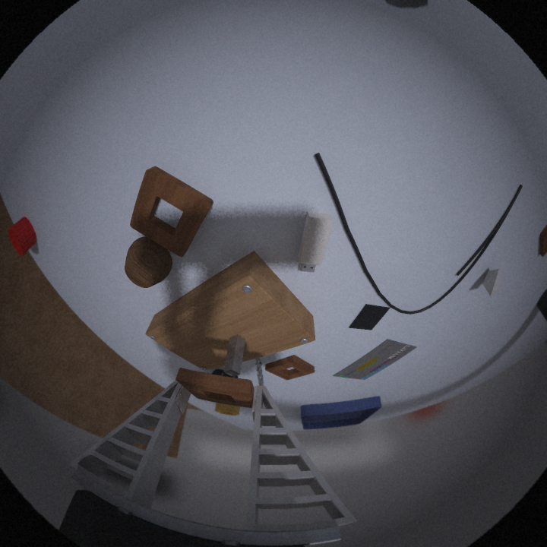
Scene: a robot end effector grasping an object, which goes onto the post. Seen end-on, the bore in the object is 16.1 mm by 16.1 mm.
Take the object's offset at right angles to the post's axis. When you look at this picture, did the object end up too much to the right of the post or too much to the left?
left

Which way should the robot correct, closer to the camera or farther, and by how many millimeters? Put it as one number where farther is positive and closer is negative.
+3.9 mm

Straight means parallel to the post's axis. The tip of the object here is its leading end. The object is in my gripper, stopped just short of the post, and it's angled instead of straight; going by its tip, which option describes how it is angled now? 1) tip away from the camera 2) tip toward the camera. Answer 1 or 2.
2

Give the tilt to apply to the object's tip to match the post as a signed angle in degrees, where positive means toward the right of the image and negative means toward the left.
-2°
